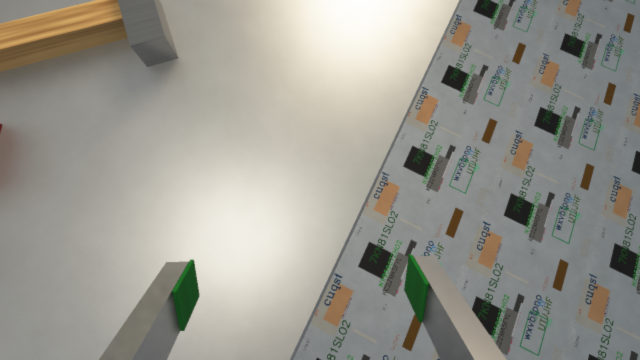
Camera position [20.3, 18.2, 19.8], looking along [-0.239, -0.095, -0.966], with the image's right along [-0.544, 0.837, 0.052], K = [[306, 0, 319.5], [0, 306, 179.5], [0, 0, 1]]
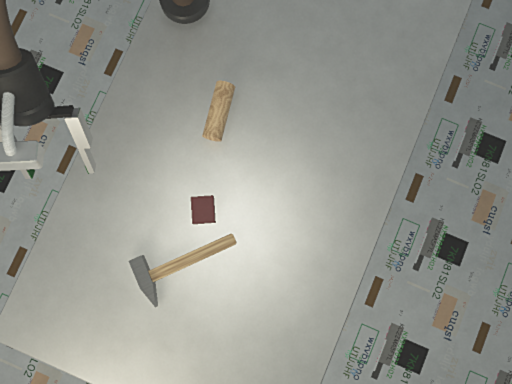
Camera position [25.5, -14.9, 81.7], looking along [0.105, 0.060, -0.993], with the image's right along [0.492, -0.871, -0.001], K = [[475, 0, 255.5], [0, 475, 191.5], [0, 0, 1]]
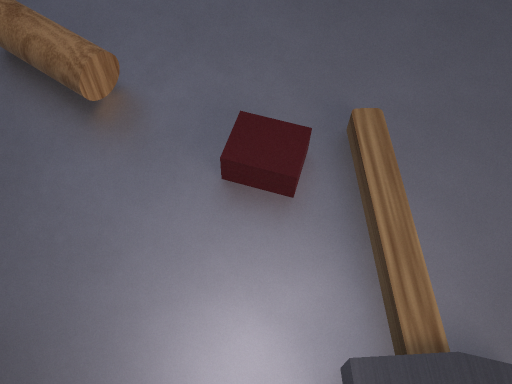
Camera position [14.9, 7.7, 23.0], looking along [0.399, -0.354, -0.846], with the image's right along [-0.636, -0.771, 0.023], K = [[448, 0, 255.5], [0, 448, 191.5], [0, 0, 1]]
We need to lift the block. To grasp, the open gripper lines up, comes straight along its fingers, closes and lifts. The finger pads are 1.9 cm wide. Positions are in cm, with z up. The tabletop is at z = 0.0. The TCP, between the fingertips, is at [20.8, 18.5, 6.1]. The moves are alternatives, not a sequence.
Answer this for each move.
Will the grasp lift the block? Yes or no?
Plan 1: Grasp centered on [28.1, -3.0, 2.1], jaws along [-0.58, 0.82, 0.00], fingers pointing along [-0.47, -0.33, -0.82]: Yes
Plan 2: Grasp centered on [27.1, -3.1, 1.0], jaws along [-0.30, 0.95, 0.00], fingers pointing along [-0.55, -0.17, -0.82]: Yes
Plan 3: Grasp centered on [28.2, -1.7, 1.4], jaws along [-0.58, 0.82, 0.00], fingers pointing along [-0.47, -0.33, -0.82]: Yes
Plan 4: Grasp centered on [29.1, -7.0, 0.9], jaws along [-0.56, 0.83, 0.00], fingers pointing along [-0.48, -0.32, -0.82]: No
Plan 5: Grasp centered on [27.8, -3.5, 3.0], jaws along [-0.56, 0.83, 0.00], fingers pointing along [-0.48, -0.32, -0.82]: No
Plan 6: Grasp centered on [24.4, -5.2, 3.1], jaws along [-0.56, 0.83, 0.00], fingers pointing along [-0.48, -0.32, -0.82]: No
